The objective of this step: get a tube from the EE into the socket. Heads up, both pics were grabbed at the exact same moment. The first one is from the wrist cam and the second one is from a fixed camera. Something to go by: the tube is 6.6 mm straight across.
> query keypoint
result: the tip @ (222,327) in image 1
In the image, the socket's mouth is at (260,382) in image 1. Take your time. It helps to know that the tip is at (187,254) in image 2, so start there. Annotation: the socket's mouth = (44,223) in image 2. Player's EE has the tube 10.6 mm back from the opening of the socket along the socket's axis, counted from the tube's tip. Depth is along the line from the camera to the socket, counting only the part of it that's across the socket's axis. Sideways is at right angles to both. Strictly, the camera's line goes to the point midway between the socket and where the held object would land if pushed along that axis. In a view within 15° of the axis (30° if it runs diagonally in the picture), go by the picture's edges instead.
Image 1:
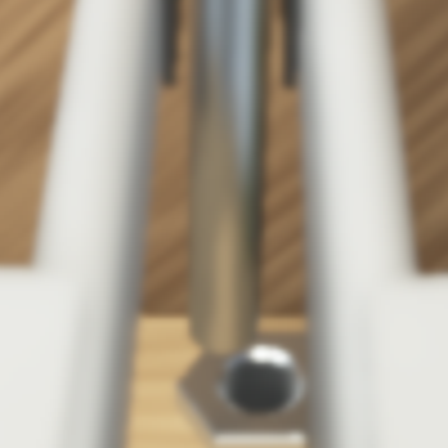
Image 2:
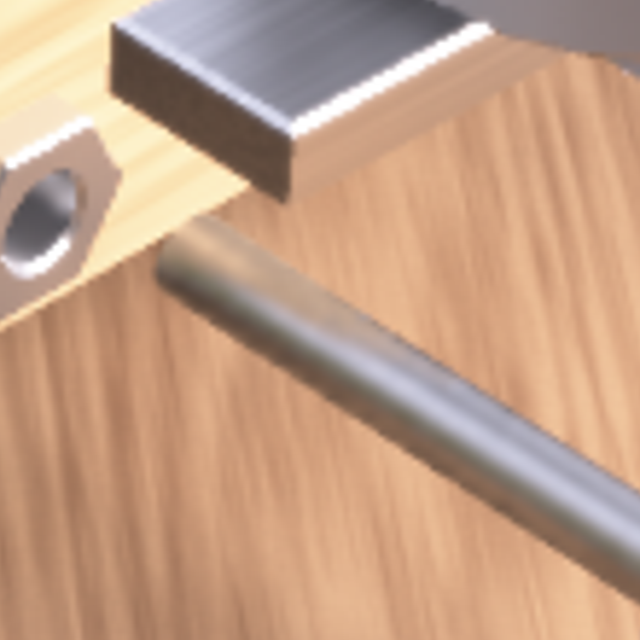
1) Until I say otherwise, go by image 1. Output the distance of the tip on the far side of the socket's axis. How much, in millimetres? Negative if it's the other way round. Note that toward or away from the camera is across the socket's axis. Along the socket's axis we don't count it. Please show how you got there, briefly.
Image 1: tip at (222,327), socket at (260,382)
Image 2: tip at (187,254), socket at (44,223)
Let g be the gap along the axis, d the offset away from image 1's camera, and s the offset to the right in image 1
s ≈ -3.6 mm
In image 1 it looks 5.3 mm out along the axis: 0.62 g + 0.79 d + 0.01 s = 5.3
In image 2 it looks -3.6 mm across the axis (down is positive): 0.69 d + 0.72 s = -3.6
Solving: g = 10.5 mm, d = -1.5 mm
Answer: -1.5
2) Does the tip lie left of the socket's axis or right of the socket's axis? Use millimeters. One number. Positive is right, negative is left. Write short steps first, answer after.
Tip at (222,327), socket at (260,382)
Gap along the axis ≈ 10.6 mm
Pushed straight in, it lands at (223,393)
Its miss has a component of 37.2 px left
Scale that way ≈ 10.31 px/mm
Offset = 37.2 / 10.31 = 3.6 mm
Answer: -3.6
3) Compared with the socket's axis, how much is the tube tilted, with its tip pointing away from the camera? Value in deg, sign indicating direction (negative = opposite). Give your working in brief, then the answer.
If it were straight, the tube would be seen about 40° from end-on
It's seen about 40° from end-on
Its rear end leans 40 - 40 = 0°
Answer: 0
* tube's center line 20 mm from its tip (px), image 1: (227,181)
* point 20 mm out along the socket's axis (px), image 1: (263,249)
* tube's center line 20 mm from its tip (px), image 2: (391,386)
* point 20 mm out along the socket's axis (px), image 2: (247,354)
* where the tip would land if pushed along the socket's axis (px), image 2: (81,186)
